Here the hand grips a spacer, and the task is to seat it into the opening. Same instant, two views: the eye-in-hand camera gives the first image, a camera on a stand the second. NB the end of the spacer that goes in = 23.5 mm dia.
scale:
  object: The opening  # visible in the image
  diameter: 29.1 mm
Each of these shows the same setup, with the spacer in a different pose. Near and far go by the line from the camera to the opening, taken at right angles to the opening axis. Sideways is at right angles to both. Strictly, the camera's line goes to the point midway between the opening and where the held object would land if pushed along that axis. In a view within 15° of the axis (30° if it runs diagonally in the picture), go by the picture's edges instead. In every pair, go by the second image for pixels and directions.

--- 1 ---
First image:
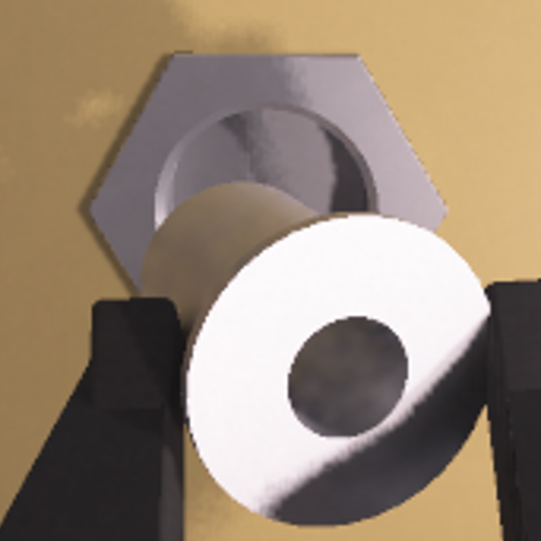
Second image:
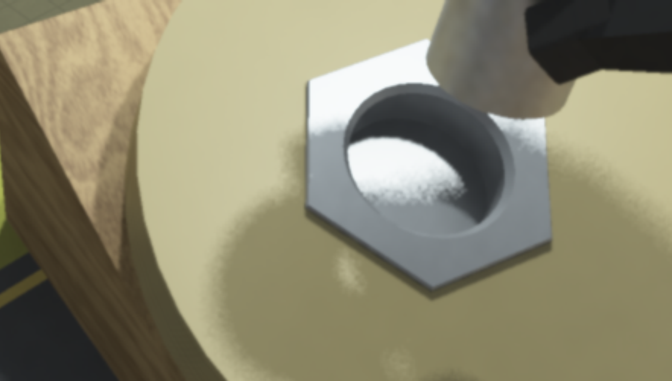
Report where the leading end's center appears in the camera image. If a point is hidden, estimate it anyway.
(496, 75)

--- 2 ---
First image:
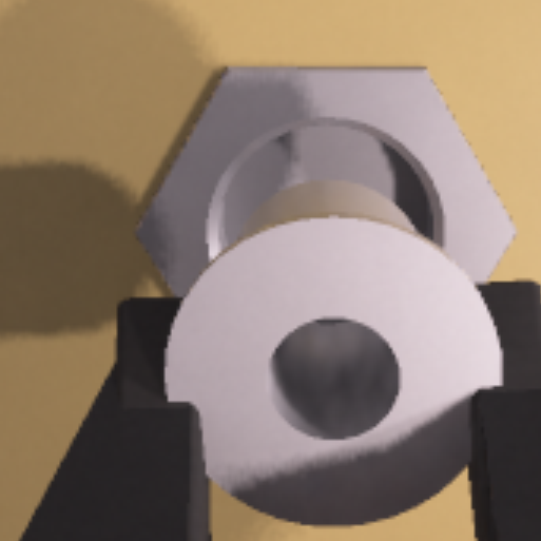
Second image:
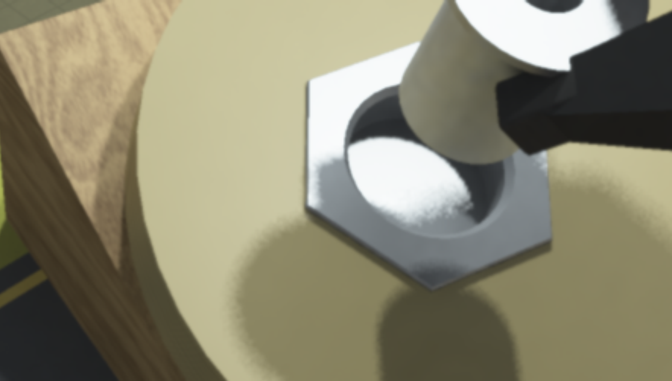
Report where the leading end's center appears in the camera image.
(466, 102)

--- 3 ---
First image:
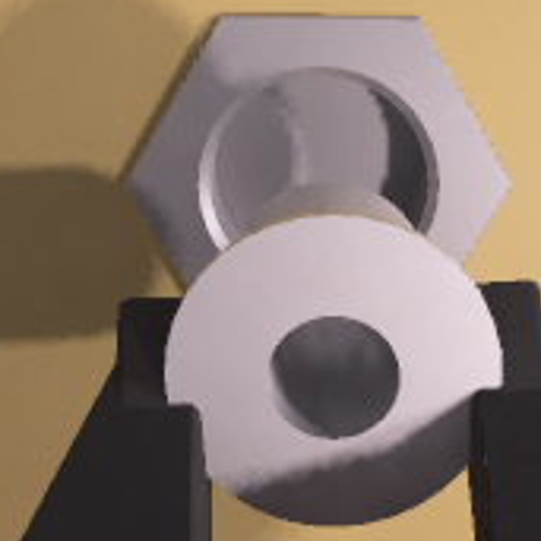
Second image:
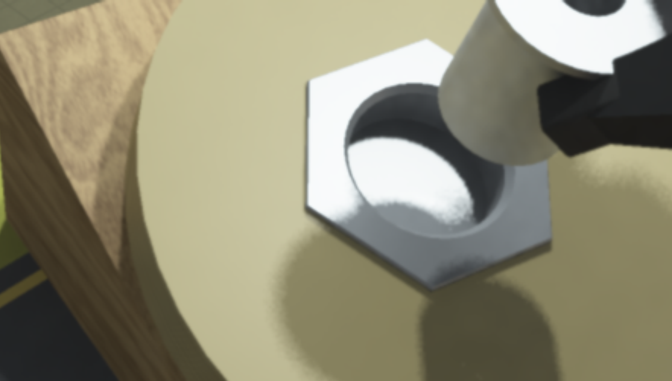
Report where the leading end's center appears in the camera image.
(505, 105)
